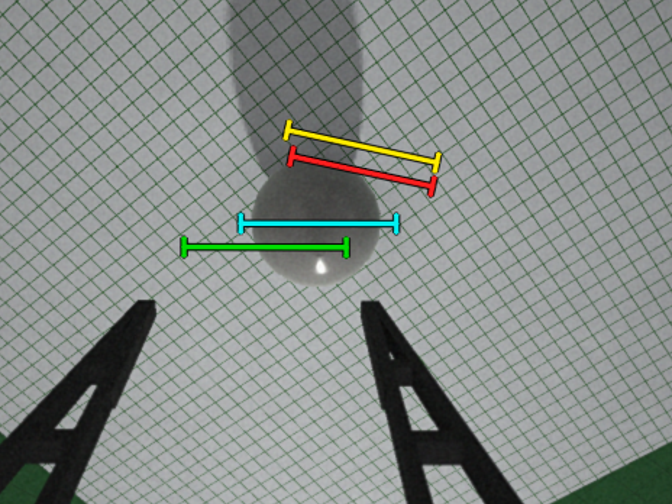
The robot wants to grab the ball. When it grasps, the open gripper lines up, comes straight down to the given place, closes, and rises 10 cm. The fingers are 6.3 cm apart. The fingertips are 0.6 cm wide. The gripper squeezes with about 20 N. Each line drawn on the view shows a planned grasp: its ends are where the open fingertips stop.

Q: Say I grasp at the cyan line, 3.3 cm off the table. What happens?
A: It's held firmly, and lifts cleanly.
